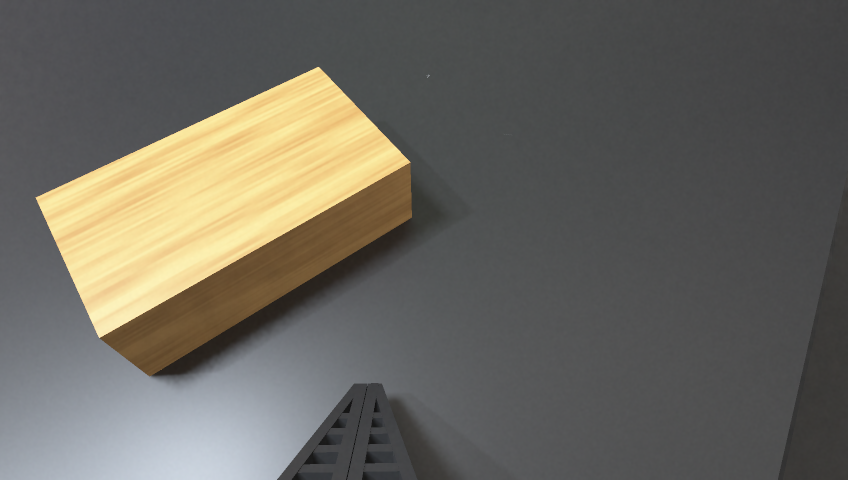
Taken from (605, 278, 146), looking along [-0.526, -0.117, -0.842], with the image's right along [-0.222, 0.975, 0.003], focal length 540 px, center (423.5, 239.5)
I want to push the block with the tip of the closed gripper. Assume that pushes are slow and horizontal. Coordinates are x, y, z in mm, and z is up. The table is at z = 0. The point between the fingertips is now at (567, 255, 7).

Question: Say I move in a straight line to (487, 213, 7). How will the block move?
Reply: It slides, and turns counterclockwise by about 40° (seen from above).

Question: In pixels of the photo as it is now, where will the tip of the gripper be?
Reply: (314, 142)

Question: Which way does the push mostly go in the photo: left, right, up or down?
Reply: up

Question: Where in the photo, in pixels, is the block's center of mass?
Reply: (241, 208)

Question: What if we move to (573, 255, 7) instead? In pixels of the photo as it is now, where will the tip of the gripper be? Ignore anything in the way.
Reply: (362, 417)
